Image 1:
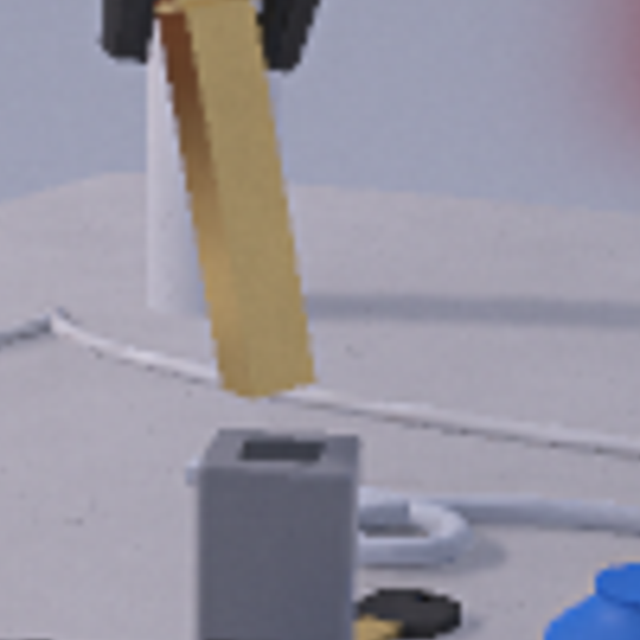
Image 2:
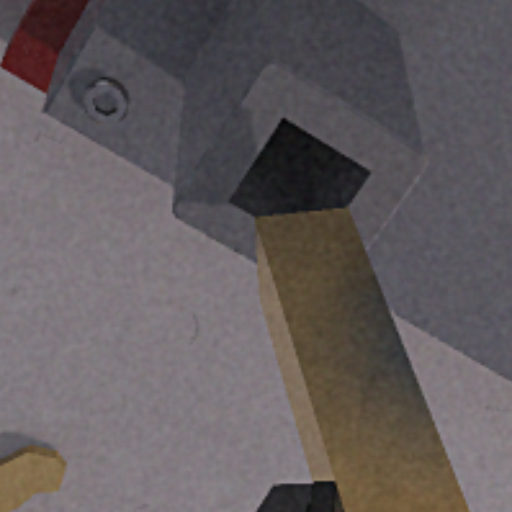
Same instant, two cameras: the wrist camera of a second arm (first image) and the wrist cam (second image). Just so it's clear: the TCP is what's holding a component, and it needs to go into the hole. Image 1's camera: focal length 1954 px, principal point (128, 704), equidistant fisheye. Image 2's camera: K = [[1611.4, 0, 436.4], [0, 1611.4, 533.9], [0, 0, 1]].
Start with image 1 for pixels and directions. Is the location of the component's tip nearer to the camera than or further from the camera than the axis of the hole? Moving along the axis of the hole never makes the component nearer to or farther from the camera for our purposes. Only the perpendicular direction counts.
further
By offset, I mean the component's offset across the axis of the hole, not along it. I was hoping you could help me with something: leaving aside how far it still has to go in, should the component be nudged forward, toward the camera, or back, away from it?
forward
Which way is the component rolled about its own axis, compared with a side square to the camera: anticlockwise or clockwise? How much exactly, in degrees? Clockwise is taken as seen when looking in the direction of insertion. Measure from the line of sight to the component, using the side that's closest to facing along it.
Unclear from this view: somewhere between 10 degrees clockwise and 32 degrees anticlockwise. A closer look or another angle would help.
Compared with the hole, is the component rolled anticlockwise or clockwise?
anticlockwise
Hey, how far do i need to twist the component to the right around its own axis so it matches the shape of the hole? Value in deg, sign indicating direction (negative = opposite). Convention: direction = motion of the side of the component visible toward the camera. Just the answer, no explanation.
-35
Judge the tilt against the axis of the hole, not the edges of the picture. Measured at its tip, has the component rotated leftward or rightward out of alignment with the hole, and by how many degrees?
Rightward, 10°
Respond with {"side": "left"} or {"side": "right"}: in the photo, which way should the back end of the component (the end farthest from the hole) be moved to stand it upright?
{"side": "right"}
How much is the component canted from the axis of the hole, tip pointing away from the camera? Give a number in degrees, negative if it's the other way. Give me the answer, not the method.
-1
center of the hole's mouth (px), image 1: (281, 450)
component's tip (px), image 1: (268, 386)
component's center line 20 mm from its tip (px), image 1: (242, 230)
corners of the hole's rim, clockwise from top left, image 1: (246, 437), (325, 441), (317, 463), (235, 459)
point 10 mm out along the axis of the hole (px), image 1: (282, 372)
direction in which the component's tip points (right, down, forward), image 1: [0.18, 0.91, 0.36]
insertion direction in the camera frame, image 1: [0.00, 0.92, 0.39]
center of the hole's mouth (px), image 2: (299, 186)
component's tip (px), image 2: (303, 254)
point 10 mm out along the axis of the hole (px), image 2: (302, 230)
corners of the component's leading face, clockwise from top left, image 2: (254, 217), (348, 207), (350, 288), (259, 299)
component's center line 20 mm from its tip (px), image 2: (344, 373)
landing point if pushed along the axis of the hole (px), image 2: (301, 221)
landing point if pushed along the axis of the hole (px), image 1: (267, 443)
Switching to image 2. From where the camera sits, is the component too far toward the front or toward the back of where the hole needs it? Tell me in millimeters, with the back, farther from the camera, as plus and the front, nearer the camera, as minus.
+3.6 mm
